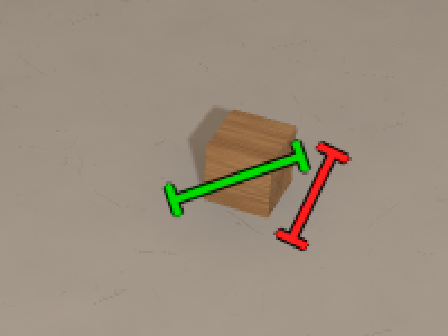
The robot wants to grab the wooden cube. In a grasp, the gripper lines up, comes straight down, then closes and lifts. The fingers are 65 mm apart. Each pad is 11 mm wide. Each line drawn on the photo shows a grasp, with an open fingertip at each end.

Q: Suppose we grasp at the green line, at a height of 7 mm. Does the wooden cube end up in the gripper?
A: Yes
